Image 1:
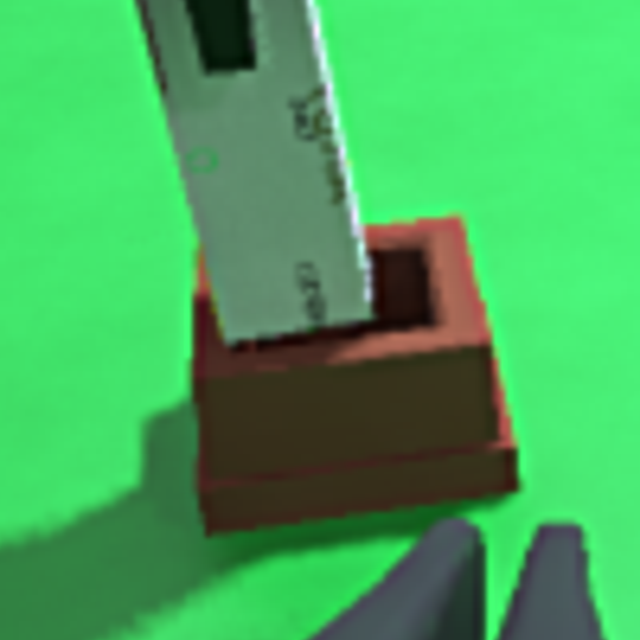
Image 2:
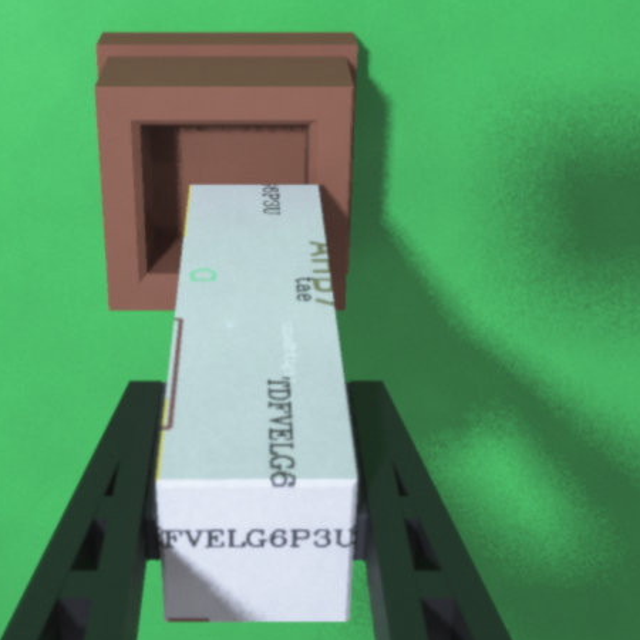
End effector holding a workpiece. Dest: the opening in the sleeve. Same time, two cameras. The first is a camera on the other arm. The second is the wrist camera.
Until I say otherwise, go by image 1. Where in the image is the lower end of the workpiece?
(297,297)
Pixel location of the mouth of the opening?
(335,290)
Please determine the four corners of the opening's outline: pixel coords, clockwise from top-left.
(240,258), (422,237), (437,323), (239,348)
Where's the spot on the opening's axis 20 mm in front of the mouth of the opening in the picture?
(315,164)
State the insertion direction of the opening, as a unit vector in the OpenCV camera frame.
[0.03, 0.83, 0.55]
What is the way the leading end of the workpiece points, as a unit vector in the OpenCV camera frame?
[0.08, 0.82, 0.57]
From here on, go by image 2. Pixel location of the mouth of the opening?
(225,204)
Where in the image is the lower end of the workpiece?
(253,238)
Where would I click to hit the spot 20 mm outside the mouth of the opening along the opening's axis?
(221,263)
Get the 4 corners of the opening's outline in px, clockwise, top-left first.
(138,127), (310,127), (306,277), (146,277)
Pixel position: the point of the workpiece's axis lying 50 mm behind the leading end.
(255,446)
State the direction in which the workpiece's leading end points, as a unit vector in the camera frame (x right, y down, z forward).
[-0.01, -0.43, 0.90]
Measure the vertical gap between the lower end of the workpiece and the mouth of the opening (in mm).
2.0 mm
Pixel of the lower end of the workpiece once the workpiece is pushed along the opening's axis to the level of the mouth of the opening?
(253,233)
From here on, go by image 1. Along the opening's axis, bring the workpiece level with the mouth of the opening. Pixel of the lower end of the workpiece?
(300,309)
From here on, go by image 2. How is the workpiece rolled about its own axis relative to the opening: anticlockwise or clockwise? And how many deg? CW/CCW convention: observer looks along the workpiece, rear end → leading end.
0°
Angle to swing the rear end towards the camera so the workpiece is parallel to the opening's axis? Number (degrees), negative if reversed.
3
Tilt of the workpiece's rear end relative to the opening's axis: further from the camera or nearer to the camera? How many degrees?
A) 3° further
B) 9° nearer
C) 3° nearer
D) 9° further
A
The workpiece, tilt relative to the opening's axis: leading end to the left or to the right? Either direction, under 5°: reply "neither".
neither
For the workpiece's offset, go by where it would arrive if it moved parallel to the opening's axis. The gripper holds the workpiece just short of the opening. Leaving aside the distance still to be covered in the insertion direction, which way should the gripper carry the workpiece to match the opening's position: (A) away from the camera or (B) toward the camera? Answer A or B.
B
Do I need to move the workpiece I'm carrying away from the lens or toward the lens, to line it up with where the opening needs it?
I need to move it toward the lens.
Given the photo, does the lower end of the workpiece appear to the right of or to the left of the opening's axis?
Right
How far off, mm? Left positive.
-4.9 mm
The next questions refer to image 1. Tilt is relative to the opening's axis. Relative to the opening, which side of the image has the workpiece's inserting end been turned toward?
Right
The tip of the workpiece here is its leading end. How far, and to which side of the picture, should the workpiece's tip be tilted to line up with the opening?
3° to the left
